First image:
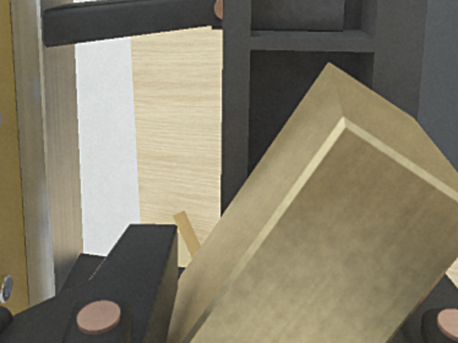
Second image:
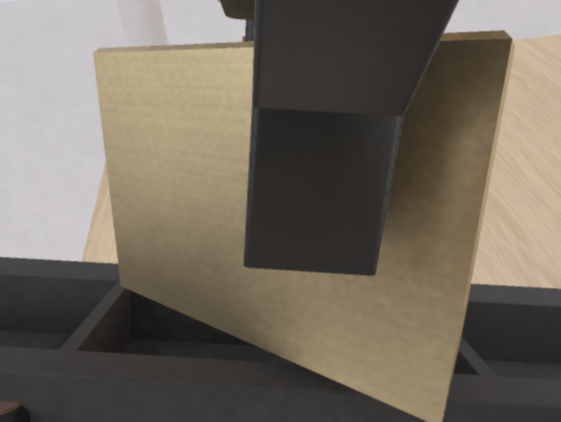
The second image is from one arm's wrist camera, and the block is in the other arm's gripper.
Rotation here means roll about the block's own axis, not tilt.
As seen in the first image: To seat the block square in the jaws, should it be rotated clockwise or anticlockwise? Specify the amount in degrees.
31.8° anticlockwise
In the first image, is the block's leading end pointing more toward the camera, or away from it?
away
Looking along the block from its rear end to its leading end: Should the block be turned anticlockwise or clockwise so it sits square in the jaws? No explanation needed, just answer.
anticlockwise
